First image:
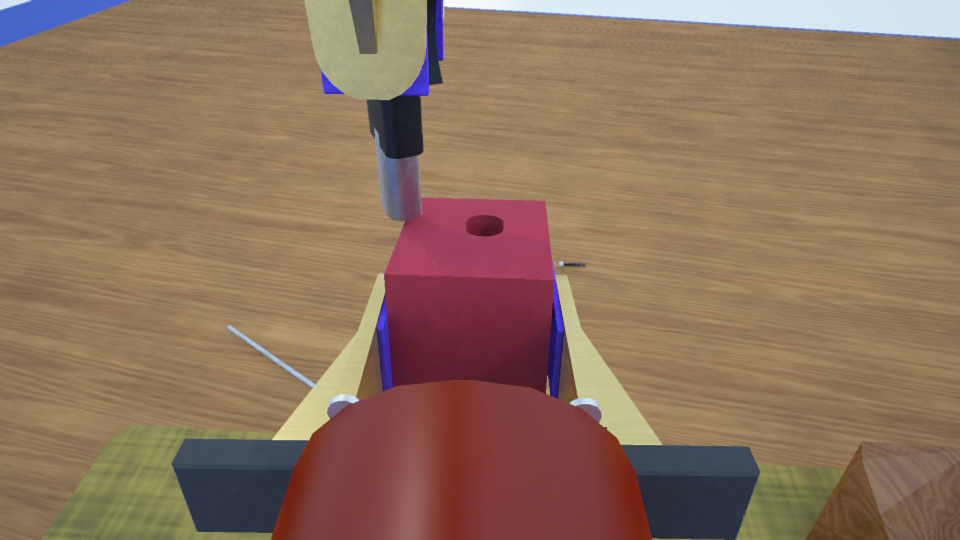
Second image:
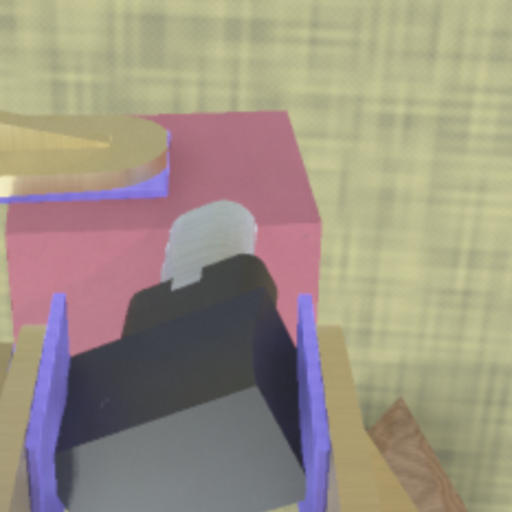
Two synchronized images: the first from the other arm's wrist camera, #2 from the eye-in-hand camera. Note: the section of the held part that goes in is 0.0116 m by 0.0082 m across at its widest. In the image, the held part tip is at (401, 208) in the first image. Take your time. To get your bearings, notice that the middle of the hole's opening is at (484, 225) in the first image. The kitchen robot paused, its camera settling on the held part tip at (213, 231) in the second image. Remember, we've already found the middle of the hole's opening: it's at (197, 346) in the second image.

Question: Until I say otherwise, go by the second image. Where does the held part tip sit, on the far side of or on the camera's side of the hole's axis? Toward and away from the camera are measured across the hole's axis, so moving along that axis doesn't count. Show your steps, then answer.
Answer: The second image: leading end at (213, 231), hole at (197, 346)
The first image: leading end at (401, 208), hole at (484, 225)
Let g be the gap along the axis, d the offset away from the second image's camera, and s the offset to the right in the second image
s ≈ 4.3 mm
In the second image it looks -14.5 mm out along the axis: 0.55 g + 0.83 d - 0.02 s = -14.5
In the first image it looks 3.5 mm out along the axis: 0.92 g + 0.03 d + 0.4 s = 3.5
Solving: g = 2.6 mm, d = -19.1 mm
Answer: Camera's side
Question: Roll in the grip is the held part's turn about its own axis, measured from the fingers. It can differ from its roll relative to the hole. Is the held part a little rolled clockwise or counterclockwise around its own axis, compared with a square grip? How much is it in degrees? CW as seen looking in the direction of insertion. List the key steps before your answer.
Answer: Across its leading end, its midline runs from (175, 245) to (251, 217)
Square in the fingers, that would run from (171, 230) to (255, 233)
So it's rolled about 25° counterclockwise
Answer: Counterclockwise, 25°
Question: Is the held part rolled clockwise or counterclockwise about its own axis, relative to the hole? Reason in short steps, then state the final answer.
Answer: Across its leading end, its midline runs from (175, 245) to (251, 217)
Matched to the hole, that would run from (171, 230) to (255, 233)
So it's rolled about 25° counterclockwise
Answer: Counterclockwise
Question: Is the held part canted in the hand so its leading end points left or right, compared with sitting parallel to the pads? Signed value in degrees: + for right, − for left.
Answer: +4
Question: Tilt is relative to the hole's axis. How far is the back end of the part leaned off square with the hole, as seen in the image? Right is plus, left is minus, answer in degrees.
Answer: -9°
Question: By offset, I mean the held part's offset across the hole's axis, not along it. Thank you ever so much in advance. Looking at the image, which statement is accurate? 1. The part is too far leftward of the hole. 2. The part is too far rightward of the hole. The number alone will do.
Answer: 2
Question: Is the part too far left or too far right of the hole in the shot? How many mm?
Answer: Right, 4.3 mm
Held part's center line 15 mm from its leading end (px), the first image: (396, 149)
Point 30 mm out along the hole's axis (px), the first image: (486, 92)
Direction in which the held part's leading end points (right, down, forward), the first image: [0.00, 0.80, 0.60]
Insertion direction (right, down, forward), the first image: [-0.01, 0.88, 0.47]
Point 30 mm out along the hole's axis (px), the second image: (214, 482)
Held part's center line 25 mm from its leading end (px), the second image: (197, 335)
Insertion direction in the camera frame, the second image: [-0.05, -0.53, 0.85]
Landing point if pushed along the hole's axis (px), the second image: (211, 222)
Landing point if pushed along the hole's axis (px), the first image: (402, 219)
